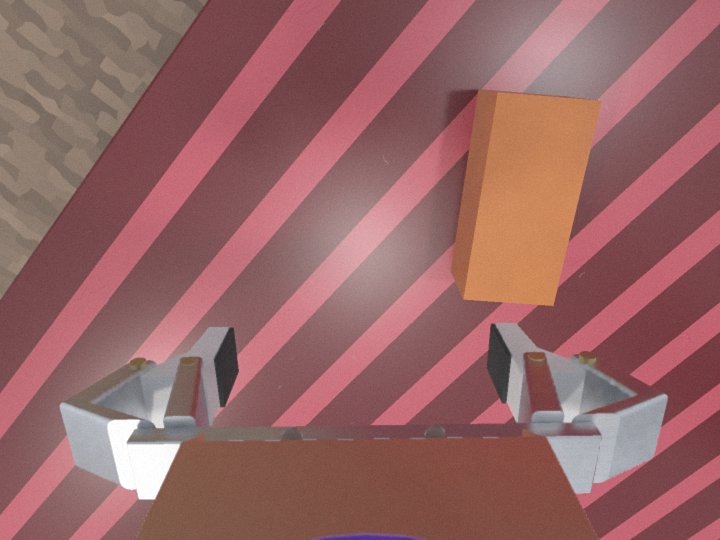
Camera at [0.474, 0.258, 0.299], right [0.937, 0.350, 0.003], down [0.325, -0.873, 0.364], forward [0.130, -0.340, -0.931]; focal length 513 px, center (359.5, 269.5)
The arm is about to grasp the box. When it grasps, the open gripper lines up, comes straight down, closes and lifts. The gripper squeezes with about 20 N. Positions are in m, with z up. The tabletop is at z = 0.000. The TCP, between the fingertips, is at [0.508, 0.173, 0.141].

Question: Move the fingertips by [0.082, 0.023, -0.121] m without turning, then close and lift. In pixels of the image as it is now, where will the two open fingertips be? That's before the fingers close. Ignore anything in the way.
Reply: [431, 253] and [584, 251]

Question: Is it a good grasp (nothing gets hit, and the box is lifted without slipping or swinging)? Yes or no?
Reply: Yes

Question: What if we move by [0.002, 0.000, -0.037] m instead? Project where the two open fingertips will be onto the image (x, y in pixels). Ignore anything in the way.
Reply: [260, 306] and [471, 303]

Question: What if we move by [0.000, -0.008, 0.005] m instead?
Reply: [226, 377] and [481, 373]

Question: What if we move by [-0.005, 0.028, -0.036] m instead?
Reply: [263, 241] and [485, 238]

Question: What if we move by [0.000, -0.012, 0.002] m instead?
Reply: [226, 380] and [475, 377]

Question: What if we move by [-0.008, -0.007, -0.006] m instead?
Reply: [214, 349] and [456, 346]

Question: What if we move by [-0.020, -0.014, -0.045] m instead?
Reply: [206, 310] and [409, 307]

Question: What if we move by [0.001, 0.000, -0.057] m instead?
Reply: [266, 286] and [460, 283]

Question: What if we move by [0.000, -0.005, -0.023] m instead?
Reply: [246, 330] and [468, 327]
